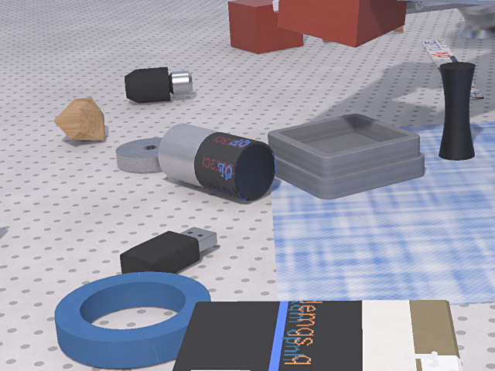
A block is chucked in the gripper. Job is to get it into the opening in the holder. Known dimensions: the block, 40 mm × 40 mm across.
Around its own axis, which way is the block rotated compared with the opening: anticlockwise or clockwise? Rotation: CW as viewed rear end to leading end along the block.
Anticlockwise

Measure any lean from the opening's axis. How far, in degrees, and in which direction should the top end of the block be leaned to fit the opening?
5.5° to the left

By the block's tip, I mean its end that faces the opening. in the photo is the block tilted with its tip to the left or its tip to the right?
left

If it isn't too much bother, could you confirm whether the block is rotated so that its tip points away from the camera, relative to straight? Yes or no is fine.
Yes
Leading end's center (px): (341, 26)
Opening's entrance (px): (342, 133)
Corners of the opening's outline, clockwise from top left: (277, 132), (354, 115), (409, 135), (328, 154)
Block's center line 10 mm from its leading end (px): (343, 3)
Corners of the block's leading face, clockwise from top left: (277, 27), (329, 6), (404, 25), (355, 48)
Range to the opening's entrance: 44.5 cm
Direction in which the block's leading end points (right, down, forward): [-0.02, 0.89, 0.46]
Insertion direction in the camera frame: [0.06, 0.94, 0.32]
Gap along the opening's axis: 0.049 m
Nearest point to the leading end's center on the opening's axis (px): (338, 26)
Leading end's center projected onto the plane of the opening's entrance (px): (344, 133)
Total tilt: 9.7°
